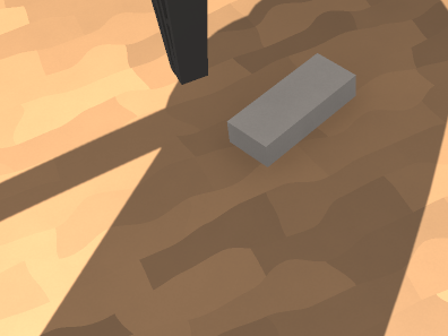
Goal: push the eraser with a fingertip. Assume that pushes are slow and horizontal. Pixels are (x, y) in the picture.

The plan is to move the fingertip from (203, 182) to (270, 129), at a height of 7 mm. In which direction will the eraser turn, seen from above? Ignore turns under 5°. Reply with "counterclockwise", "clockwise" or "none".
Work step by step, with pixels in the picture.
In the picture, it goes mostly right.
The center of mass is at (293, 108).
The push's line passes through the center of mass.
Pushing right, through the center of mass, slides it with almost no turn.
Answer: none
